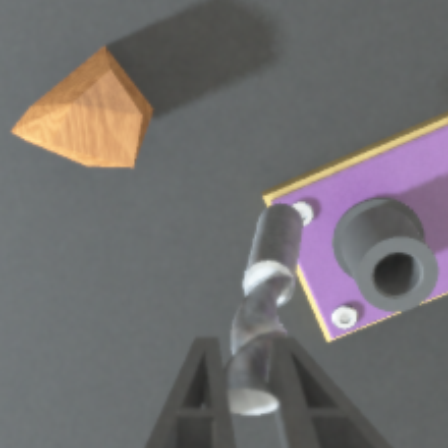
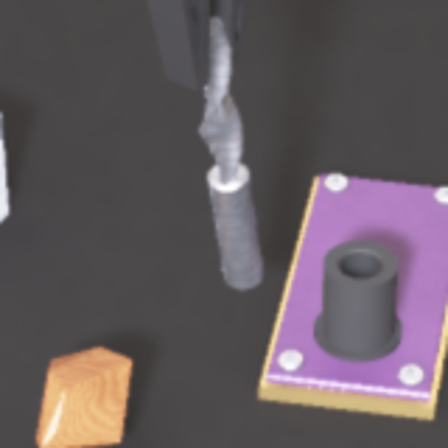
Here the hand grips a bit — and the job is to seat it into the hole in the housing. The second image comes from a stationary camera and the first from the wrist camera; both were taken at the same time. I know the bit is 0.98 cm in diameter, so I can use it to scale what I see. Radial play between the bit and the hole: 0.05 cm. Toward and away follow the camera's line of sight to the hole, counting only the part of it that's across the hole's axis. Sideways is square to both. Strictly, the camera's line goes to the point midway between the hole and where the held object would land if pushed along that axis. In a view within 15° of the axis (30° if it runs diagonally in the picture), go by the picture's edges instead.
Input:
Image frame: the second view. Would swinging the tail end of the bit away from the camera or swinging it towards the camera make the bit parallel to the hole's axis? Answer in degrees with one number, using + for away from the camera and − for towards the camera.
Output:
+9
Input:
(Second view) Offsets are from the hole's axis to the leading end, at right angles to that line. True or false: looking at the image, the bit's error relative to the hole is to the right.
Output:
False
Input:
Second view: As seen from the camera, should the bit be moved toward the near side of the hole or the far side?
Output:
far
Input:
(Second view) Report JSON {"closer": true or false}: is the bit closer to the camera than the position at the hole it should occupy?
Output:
{"closer": true}
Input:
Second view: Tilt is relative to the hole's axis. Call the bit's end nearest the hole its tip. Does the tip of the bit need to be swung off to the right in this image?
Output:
No.
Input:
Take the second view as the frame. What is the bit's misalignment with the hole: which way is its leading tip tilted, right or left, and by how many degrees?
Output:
Right, 6 degrees
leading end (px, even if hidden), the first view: (281, 222)
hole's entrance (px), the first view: (397, 275)
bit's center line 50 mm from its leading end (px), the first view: (263, 314)
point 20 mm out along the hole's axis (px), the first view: (418, 310)
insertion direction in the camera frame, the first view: [0.00, -0.35, 0.94]
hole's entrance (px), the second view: (360, 263)
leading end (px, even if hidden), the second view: (244, 277)
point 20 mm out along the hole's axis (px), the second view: (363, 201)
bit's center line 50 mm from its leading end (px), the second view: (221, 133)
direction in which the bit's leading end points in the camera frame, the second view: [0.05, 0.65, 0.75]
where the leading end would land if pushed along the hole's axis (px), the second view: (244, 300)
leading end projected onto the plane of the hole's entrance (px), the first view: (277, 211)
